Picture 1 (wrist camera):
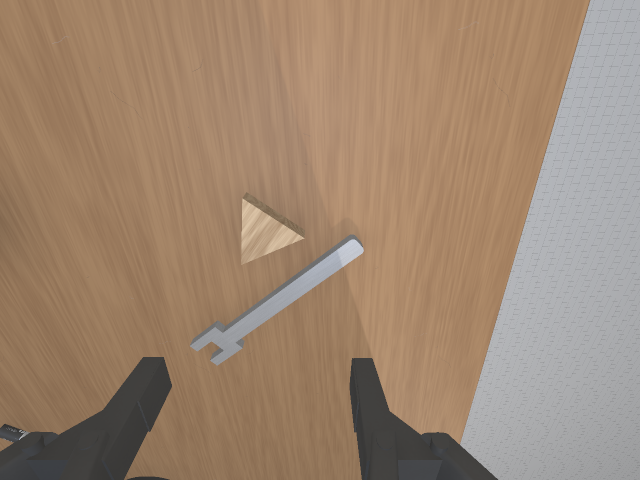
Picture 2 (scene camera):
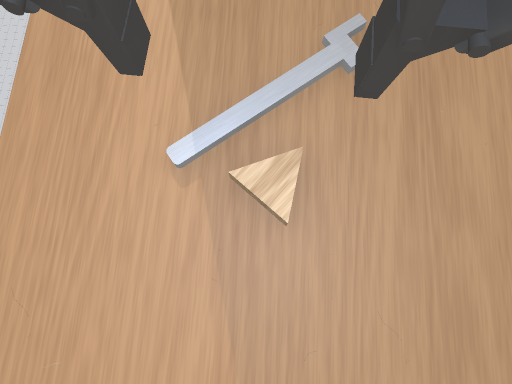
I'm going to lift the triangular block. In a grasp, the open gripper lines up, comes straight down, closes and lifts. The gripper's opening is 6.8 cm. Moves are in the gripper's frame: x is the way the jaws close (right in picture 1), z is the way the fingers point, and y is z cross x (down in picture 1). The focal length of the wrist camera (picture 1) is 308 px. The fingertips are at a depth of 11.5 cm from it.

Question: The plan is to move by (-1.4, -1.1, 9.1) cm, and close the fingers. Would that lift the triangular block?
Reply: No.
